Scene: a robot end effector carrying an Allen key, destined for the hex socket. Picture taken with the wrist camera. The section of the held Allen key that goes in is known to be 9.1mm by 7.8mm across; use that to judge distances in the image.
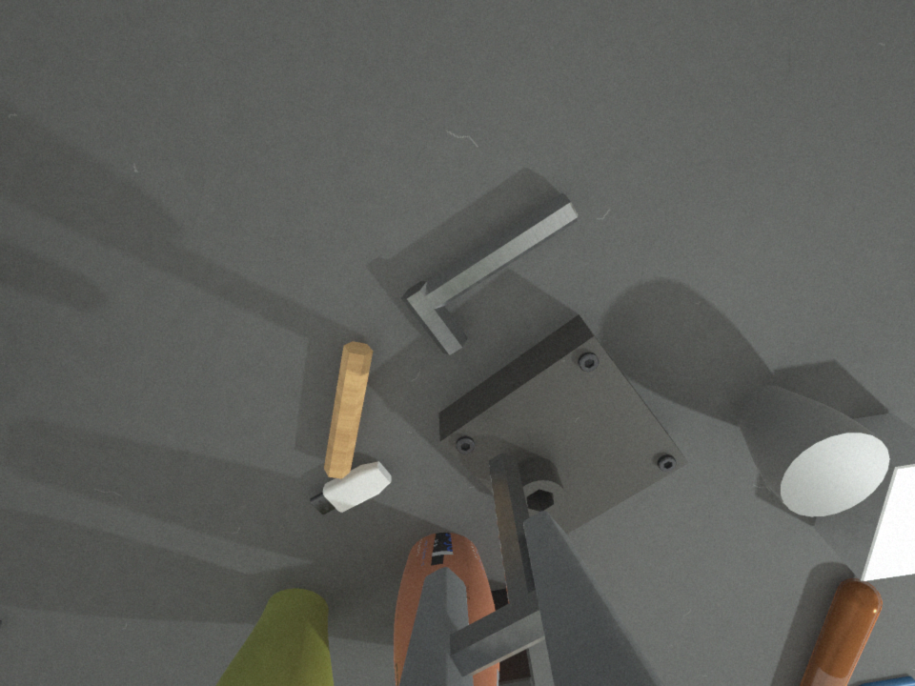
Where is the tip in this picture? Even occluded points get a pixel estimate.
(502, 464)
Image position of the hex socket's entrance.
(540, 500)
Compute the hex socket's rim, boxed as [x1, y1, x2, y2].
[526, 489, 553, 511]
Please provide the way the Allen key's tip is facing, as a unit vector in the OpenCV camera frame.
[-0.04, -0.42, 0.91]
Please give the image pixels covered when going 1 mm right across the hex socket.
3.3
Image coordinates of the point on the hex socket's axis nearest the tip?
(541, 504)
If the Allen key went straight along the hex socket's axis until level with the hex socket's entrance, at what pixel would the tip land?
(502, 461)
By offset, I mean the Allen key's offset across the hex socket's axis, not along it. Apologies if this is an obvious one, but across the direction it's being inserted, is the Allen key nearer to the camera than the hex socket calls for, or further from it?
nearer
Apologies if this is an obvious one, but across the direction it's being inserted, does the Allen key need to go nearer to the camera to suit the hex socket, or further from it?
further
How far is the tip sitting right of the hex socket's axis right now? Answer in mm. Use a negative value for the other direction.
-8.2
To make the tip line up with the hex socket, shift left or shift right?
right
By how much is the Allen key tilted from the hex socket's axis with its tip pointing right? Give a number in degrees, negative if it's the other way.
0
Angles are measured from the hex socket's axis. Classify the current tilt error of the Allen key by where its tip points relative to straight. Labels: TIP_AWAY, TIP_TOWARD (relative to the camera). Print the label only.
TIP_AWAY
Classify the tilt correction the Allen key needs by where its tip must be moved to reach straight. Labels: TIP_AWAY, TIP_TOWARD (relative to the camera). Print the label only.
TIP_TOWARD
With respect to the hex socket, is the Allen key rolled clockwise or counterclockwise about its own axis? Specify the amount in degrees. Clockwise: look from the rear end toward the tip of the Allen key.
2 degrees clockwise
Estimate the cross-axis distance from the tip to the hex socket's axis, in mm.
19.7
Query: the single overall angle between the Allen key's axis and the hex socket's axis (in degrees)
2
